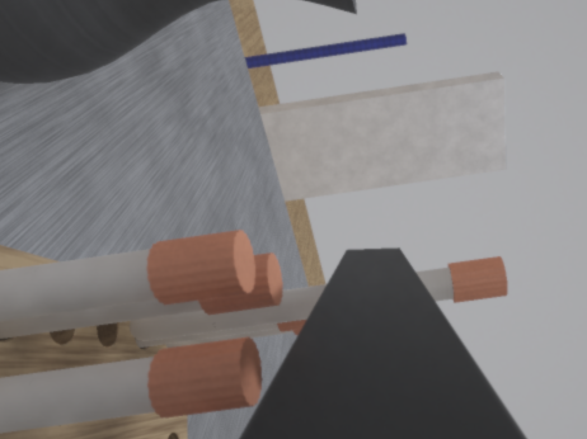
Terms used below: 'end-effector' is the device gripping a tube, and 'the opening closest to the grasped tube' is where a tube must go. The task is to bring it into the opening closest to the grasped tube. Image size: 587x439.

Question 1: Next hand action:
It's lined up and straight, so guide it straight in.

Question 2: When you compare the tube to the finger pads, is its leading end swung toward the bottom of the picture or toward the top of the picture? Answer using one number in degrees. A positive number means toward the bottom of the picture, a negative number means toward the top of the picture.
6.8
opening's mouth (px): (108, 329)
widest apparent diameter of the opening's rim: 35 px
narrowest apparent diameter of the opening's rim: 21 px
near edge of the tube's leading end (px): (127, 327)
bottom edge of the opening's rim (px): (109, 346)
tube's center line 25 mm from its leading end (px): (228, 313)
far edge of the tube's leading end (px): (135, 326)
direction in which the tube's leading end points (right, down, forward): [-0.99, 0.14, 0.02]
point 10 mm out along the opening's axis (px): (147, 323)
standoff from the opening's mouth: 5.9 mm
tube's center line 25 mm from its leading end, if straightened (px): (228, 313)
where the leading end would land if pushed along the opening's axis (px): (108, 330)
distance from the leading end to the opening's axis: 0.4 mm
